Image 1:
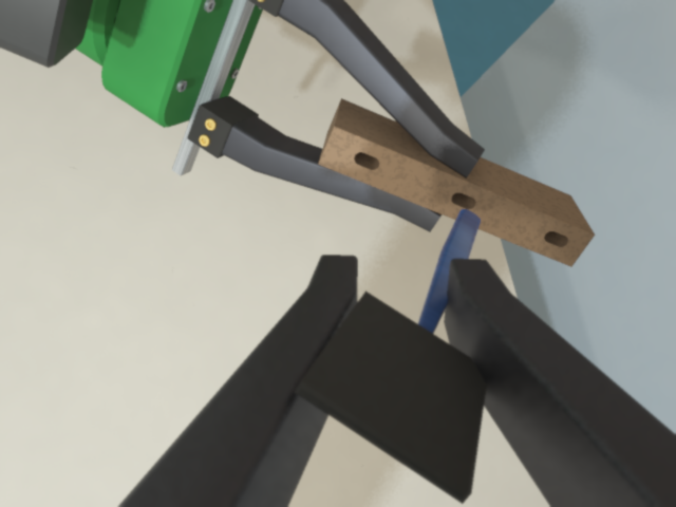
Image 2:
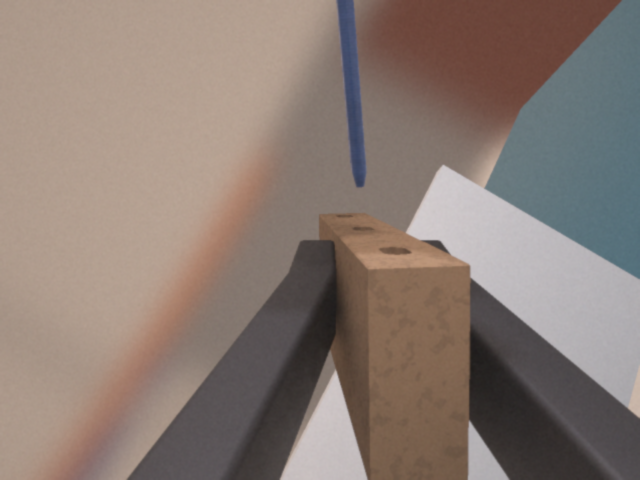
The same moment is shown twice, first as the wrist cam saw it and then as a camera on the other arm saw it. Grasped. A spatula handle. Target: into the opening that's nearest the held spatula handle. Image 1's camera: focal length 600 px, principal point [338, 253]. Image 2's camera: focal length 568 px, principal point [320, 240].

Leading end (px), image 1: [470, 214]
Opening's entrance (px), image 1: [463, 201]
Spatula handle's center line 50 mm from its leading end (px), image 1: [454, 255]
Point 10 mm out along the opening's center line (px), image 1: [466, 212]
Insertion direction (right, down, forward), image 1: [0.08, -0.50, 0.86]
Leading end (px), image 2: [359, 184]
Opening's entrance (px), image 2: [362, 228]
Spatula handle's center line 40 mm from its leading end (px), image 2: [346, 16]
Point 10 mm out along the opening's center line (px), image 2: [362, 189]
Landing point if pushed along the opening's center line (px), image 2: [360, 228]
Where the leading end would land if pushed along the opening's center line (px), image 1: [467, 201]
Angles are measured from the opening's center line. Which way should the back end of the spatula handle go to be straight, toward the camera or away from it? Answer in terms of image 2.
Away from the camera, by 17°.
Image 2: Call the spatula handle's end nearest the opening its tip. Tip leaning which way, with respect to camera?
Away from the camera.
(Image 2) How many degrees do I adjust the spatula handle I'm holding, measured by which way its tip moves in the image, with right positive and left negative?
-4°
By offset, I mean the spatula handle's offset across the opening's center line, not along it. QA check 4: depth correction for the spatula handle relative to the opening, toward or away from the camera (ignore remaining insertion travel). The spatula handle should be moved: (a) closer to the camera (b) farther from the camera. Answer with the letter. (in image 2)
a
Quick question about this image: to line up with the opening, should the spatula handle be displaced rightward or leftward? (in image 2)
It should be displaced rightward.
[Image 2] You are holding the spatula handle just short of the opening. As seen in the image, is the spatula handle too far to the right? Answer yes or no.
No
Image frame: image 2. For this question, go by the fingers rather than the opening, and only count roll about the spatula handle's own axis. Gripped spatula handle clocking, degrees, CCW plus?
-27°
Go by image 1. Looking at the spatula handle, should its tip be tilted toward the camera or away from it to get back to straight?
toward
